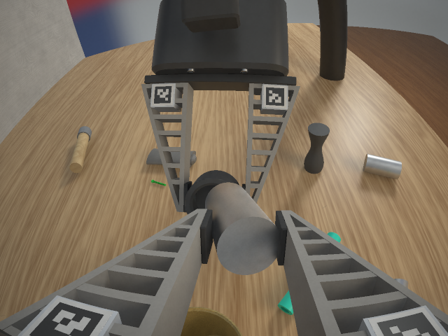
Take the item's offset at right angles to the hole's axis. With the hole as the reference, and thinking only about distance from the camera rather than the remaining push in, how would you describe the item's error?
Closer to the camera than the target
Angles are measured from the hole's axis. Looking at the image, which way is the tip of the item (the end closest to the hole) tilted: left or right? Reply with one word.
left
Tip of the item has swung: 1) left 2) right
1
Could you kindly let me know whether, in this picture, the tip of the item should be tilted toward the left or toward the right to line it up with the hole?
The tip should be tilted toward the right.
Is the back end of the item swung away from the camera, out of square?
No
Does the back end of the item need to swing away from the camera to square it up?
Yes
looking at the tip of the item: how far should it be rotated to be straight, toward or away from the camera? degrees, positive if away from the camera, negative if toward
-4°
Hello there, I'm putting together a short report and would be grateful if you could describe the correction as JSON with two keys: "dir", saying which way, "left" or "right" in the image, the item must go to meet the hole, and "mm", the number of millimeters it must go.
{"dir": "left", "mm": 8.4}
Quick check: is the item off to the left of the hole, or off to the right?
It's off to the right.
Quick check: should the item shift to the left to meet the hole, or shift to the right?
It should shift to the left.
